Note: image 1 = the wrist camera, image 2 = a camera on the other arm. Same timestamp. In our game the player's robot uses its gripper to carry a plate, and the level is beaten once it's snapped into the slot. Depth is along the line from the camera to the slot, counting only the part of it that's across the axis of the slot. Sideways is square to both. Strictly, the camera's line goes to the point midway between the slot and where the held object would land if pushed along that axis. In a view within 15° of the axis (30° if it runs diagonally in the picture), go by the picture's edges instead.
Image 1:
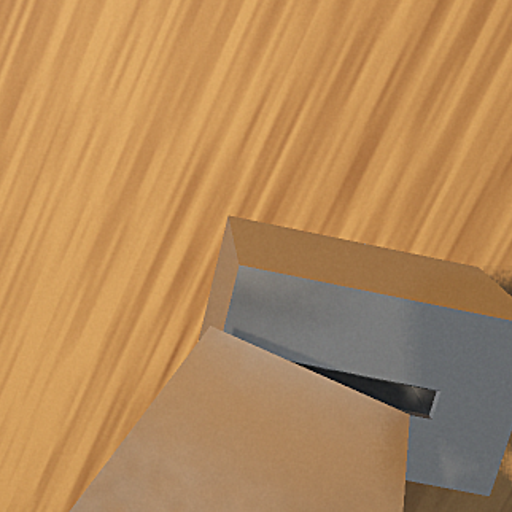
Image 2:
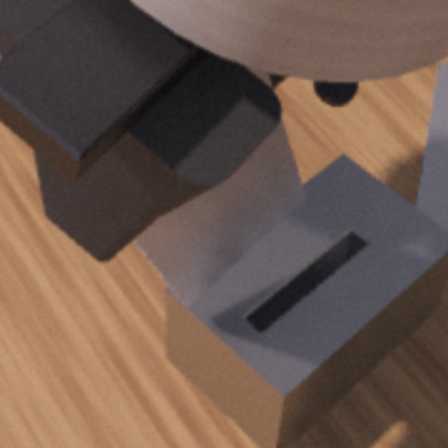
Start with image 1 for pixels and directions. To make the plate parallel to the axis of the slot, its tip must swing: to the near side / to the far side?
Near side

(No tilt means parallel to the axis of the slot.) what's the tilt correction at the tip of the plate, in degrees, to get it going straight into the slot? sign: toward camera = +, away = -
+9°

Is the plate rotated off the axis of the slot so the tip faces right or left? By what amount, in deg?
18° right

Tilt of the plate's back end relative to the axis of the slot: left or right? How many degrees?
18° left

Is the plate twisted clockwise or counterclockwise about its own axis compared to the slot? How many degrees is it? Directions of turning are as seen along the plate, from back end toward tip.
4° clockwise

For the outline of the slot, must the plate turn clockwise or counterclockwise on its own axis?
Counterclockwise

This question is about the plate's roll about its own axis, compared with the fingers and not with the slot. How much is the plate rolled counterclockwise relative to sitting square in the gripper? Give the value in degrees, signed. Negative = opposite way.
-13

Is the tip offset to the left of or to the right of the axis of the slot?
Left

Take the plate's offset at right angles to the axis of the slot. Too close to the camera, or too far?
Too close.

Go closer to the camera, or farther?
Farther.
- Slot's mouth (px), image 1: [345, 387]
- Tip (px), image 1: [302, 378]
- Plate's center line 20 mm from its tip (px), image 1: [276, 444]
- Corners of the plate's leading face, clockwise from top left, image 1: [210, 325], [409, 414], [400, 436], [204, 346]
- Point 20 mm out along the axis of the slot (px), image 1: [373, 452]
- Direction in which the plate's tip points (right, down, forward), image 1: [0.34, -0.14, 0.93]
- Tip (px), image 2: [241, 245]
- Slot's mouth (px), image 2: [308, 278]
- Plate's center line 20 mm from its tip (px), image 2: [223, 211]
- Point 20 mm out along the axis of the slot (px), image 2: [316, 225]
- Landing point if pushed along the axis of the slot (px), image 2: [238, 289]
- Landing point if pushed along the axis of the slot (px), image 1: [287, 332]
